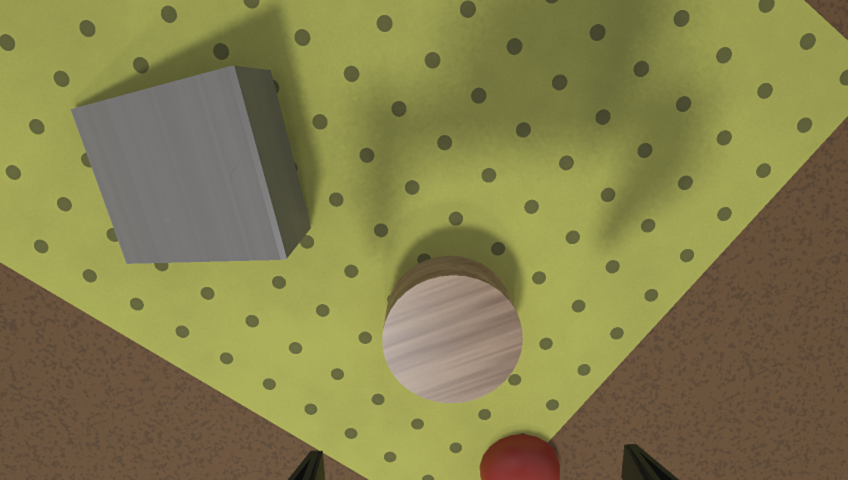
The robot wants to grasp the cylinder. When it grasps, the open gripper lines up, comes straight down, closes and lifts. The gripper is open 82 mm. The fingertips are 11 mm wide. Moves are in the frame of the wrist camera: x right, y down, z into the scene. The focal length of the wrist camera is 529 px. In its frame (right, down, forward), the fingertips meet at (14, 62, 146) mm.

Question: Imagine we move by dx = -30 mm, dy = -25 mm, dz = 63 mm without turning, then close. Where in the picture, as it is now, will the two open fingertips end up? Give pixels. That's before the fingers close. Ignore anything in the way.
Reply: (278, 335) and (485, 330)

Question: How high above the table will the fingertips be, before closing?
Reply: 10 mm

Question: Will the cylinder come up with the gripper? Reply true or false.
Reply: false
